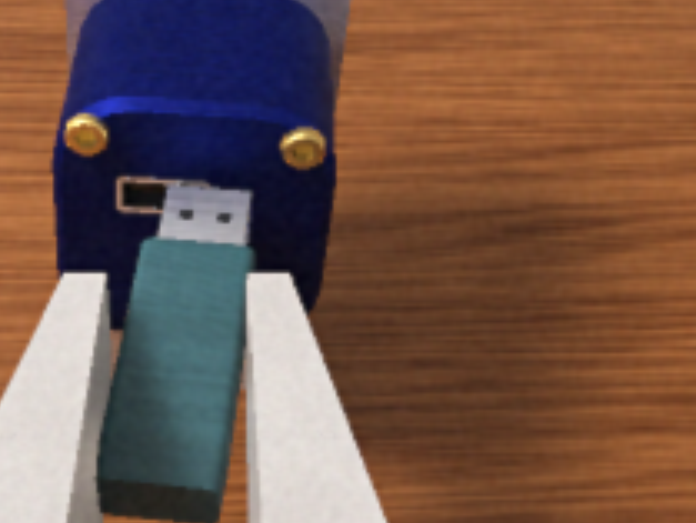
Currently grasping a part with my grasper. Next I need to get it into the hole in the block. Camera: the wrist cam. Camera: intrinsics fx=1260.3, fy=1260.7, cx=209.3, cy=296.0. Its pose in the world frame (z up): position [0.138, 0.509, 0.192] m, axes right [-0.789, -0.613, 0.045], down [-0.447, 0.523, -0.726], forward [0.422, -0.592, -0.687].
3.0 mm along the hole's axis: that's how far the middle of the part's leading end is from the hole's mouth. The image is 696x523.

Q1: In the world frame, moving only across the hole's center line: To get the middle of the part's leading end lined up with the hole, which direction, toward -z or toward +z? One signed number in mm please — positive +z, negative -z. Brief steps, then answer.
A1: Move to the right ≈ -6.8 mm, along [-0.82, -0.58, -0.04]
Move further from the camera ≈ 3.0 mm, along [0.03, 0.02, -1.00]
z: -6.8 × -0.04 + 3.0 × -1.0 = -2.7 mm
Final answer: -2.7
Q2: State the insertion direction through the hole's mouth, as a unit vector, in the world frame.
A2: [0.58, -0.82, 0.00]
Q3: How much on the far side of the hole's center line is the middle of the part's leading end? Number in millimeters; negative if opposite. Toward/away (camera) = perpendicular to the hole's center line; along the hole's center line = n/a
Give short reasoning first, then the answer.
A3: Tip at (210, 198), hole at (163, 196)
Gap along the axis ≈ 3.0 mm
Pushed straight in, it lands at (211, 185)
Its miss has a component of 16.0 px nearer to the camera
Scale that way ≈ 5.4 px/mm
Offset = 16.0 / 5.4 = 3.0 mm
Final answer: -3.0
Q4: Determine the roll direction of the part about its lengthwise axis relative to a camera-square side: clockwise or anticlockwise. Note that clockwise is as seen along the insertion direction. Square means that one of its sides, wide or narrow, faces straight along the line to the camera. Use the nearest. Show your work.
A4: Across its tip, its midline runs from (168, 194) to (252, 201)
Square to the camera, that would run from (169, 190) to (251, 205)
So it's rolled about 8° anticlockwise
Final answer: anticlockwise
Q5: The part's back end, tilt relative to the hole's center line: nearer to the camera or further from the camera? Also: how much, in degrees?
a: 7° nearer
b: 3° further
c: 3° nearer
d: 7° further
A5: d
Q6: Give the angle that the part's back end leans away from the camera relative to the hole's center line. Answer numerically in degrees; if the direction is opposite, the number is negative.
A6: 7
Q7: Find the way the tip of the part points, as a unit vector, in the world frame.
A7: [0.51, -0.85, 0.12]
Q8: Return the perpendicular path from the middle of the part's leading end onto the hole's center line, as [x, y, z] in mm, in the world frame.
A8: [5.6, 4.0, -2.7]
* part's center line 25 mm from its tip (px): (186, 335)
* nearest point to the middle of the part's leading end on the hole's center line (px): (161, 209)
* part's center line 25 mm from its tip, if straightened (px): (201, 320)
